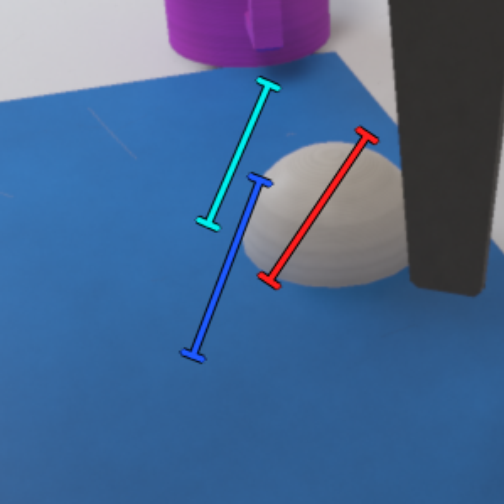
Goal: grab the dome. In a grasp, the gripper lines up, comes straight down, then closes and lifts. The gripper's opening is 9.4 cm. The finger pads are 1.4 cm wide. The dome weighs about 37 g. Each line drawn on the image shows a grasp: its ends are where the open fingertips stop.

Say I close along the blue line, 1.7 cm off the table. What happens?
A finger hits the dome on the way in.
